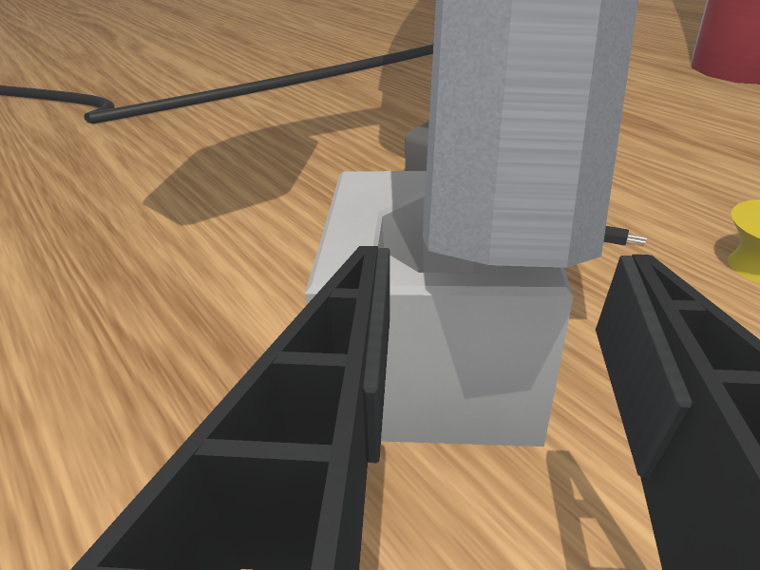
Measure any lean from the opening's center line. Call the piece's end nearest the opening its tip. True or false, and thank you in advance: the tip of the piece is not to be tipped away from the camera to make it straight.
False
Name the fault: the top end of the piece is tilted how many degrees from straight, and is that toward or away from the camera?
21 degrees away from the camera
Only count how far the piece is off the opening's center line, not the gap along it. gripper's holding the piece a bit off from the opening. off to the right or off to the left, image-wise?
to the right
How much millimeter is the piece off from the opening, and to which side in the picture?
12.1 mm to the right
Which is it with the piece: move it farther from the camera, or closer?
Move it farther from the camera, 17.4 mm.
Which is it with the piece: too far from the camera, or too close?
Too close to the camera, 17.4 mm.
